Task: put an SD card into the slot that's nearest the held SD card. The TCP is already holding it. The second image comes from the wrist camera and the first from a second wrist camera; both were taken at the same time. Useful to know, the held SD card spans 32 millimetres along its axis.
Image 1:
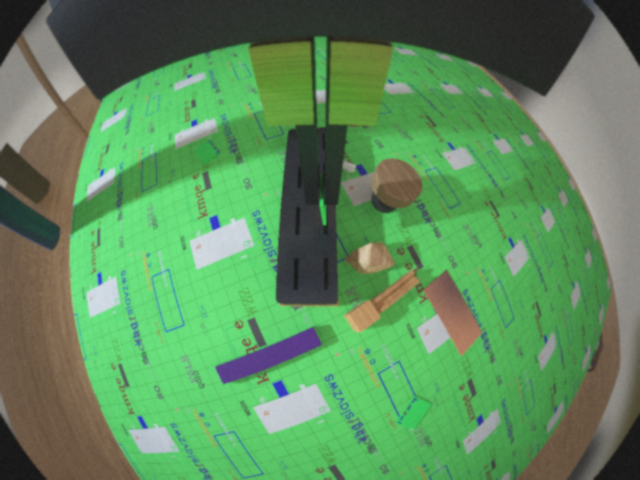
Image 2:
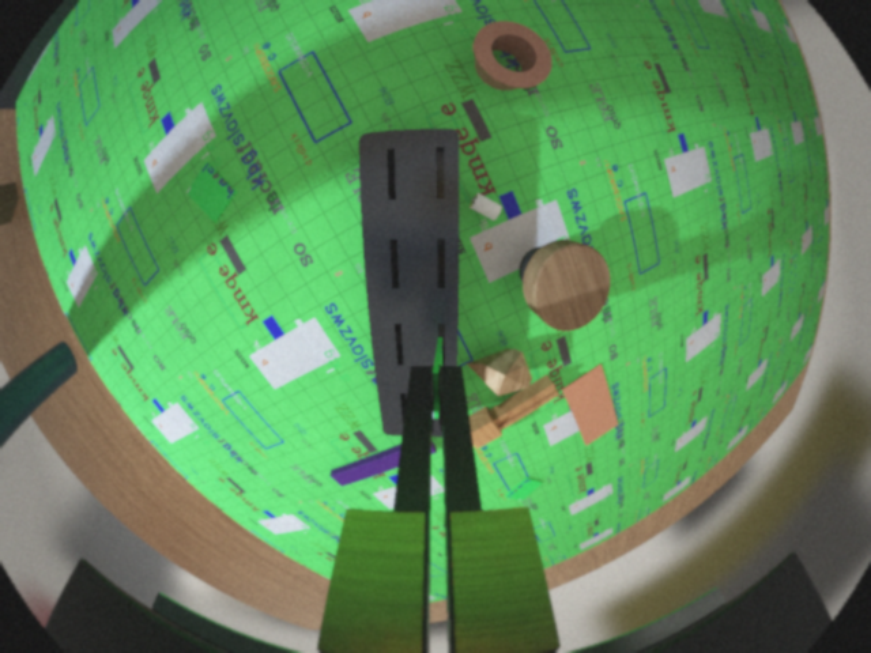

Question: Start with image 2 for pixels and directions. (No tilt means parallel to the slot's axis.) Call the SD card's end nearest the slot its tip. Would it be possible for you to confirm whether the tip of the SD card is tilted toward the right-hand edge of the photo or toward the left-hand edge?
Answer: It is tilted toward the right-hand edge.
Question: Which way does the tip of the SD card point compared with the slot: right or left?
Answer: Right
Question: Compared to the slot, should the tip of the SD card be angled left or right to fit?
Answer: Left.
